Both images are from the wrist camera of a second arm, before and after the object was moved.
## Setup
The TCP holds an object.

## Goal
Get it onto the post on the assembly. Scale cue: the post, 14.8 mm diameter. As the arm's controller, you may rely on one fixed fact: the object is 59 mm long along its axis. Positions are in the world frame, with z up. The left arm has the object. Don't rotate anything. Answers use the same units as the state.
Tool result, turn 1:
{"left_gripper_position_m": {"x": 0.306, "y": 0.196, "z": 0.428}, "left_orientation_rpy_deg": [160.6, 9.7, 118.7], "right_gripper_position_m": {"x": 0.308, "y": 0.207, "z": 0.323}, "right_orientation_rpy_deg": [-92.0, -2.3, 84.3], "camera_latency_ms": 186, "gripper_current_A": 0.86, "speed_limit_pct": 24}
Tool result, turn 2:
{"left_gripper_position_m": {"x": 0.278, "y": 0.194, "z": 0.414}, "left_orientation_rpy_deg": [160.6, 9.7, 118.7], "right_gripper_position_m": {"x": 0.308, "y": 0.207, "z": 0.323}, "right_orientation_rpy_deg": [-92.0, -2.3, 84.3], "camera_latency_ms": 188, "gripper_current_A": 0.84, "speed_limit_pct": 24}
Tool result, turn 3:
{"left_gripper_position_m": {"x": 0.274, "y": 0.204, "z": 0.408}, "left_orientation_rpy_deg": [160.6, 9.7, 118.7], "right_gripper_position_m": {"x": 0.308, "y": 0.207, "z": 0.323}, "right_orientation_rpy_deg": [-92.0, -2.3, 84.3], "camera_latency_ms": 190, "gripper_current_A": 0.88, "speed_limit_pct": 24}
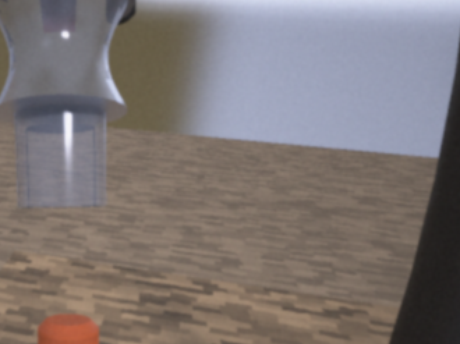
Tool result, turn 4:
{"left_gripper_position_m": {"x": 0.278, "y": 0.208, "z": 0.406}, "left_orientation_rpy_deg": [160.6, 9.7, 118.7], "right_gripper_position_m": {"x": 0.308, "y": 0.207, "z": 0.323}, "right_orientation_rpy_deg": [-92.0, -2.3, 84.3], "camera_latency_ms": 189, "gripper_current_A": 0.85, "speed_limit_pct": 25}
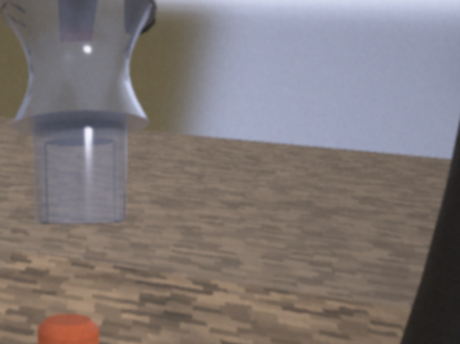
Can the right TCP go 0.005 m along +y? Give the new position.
{"x": 0.308, "y": 0.212, "z": 0.323}
